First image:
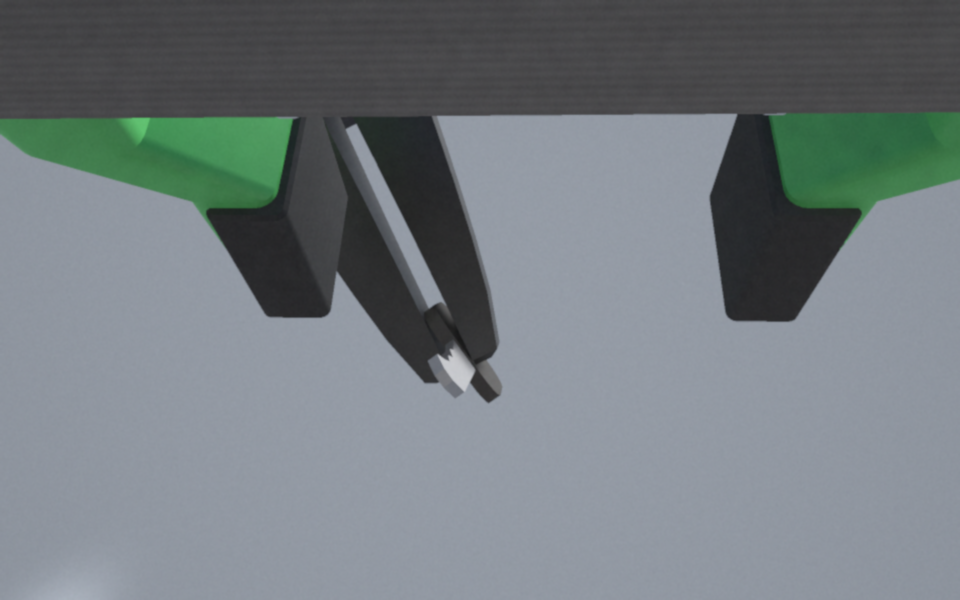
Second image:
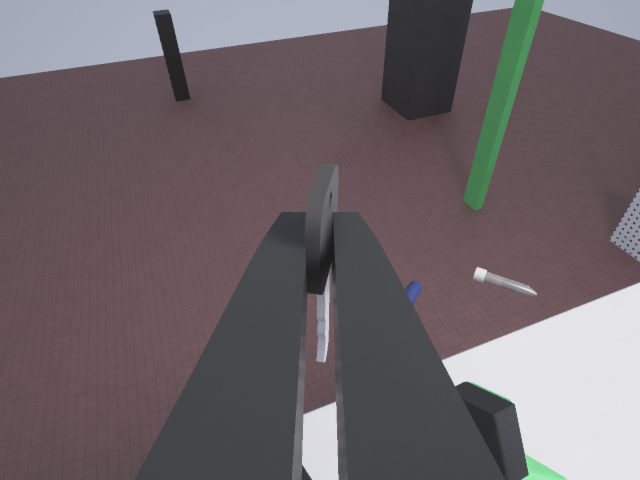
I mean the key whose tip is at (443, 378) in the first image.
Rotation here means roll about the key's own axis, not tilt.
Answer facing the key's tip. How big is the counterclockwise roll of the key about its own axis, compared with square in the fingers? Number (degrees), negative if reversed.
10
